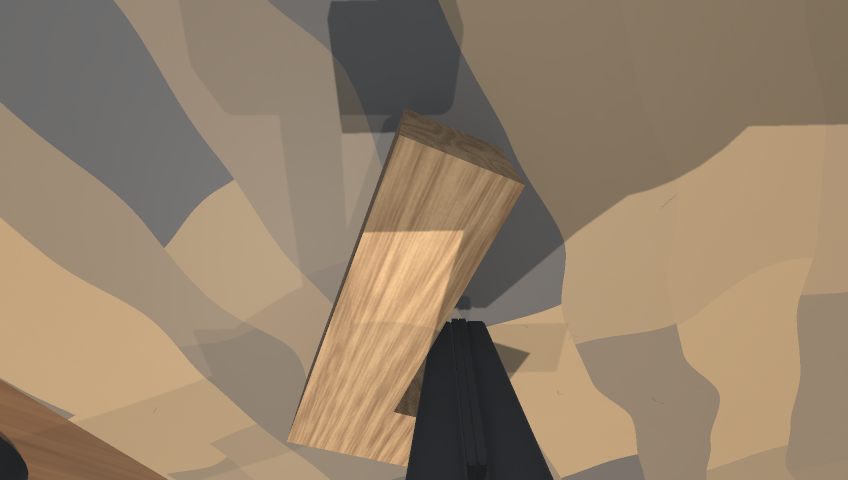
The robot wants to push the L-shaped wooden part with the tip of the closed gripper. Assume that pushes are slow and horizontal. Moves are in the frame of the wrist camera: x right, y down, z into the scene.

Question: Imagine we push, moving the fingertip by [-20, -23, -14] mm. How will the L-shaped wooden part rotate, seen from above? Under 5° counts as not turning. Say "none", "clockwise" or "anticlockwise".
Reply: anticlockwise

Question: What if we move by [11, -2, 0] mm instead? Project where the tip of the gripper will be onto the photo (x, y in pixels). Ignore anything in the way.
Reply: [493, 327]

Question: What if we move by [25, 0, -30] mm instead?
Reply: [577, 369]

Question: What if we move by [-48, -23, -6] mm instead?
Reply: [297, 262]

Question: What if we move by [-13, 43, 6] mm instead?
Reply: [417, 460]
